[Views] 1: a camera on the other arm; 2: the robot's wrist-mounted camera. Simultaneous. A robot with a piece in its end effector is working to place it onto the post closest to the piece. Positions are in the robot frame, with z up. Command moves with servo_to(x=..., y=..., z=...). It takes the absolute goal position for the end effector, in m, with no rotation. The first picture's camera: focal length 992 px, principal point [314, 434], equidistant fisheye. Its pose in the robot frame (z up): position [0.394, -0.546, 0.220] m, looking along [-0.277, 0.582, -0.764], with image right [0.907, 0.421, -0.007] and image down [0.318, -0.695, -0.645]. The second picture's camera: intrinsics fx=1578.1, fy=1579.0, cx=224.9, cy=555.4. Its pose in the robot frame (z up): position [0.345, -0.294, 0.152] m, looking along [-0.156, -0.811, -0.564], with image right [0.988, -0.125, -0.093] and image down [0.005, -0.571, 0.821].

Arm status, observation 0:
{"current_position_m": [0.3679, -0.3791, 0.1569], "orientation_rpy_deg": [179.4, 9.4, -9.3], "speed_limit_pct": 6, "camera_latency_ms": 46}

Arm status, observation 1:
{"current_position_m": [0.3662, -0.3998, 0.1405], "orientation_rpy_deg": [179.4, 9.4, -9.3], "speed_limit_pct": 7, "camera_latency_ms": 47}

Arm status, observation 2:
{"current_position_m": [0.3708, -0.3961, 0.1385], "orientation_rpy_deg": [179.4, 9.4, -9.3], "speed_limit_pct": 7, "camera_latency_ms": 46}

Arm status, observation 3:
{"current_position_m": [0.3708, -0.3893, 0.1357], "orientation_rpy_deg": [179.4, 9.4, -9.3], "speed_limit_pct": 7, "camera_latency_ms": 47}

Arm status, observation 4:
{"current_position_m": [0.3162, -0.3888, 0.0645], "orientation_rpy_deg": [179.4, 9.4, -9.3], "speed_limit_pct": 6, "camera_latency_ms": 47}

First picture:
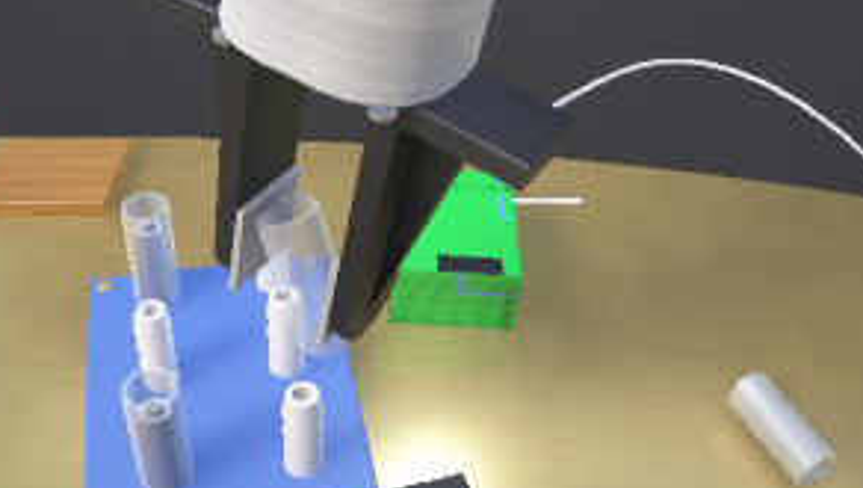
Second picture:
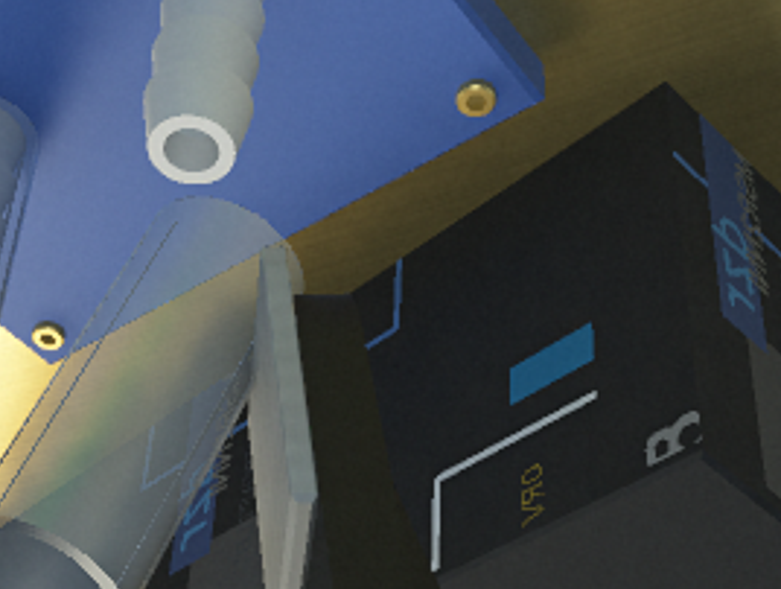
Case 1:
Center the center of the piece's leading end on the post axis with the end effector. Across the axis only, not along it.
servo_to(x=0.3105, y=-0.3924, z=0.0645)
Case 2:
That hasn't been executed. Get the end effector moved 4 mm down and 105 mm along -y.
servo_to(x=0.3162, y=-0.4938, z=0.0605)
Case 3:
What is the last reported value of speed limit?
6%
